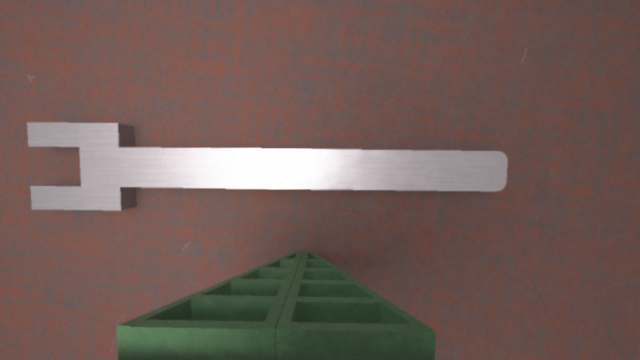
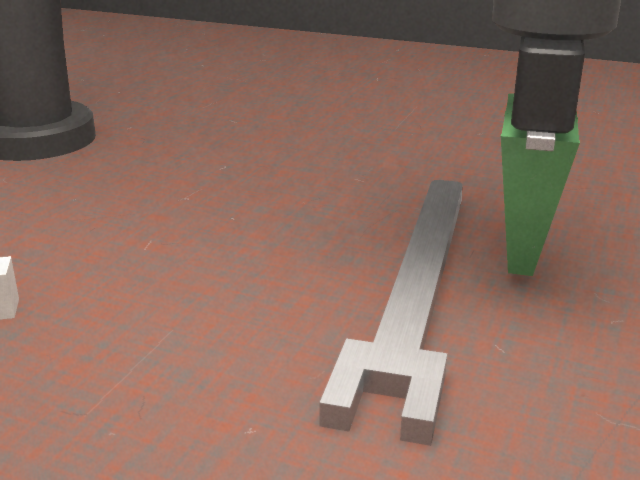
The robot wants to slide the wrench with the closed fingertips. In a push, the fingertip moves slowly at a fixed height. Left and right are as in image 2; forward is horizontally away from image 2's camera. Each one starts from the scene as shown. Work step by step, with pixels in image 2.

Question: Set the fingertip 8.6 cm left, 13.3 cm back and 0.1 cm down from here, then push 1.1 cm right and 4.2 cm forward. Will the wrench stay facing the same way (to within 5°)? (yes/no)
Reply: Center of mass: (416, 287)
Path: (368, 443) to (389, 376)
The line of the push goes through the center of mass.
That leaves almost no lever to turn it.
Answer: yes

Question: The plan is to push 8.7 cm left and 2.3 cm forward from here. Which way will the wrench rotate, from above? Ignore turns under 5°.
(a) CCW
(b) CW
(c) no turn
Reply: Center of mass: (416, 287)
Path: (520, 270) to (351, 250)
Looking along the push, its line passes 3.0 cm right of the center of mass.
Pushing on the right turns it counterclockwise.
Answer: a

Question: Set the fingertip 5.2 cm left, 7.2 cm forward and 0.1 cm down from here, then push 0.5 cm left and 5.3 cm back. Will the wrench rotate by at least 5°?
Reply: Center of mass: (416, 287)
Path: (407, 214) to (407, 254)
Looking along the push, its line passes 0.5 cm right of the center of mass.
The fingertip meets that side 81° from head-on, so it slides along it, and the force ends up near the center of mass.
Answer: No.

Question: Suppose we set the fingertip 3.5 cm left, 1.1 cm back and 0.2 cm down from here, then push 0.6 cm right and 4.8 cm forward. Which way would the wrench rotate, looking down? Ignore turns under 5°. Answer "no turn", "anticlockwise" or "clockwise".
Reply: Center of mass: (416, 287)
Path: (455, 285) to (453, 242)
Looking along the push, its line passes 2.0 cm right of the center of mass.
The fingertip meets that side 82° from head-on, so it slides along it, and the force ends up near the center of mass.
Answer: no turn

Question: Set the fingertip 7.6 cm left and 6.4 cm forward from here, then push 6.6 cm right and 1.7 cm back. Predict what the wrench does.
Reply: Center of mass: (416, 287)
Path: (367, 218) to (484, 231)
Looking along the push, its line passes 7.3 cm left of the center of mass.
Pushing on the left turns it clockwise.
Answer: It slides, and turns clockwise by about 20° (seen from above).
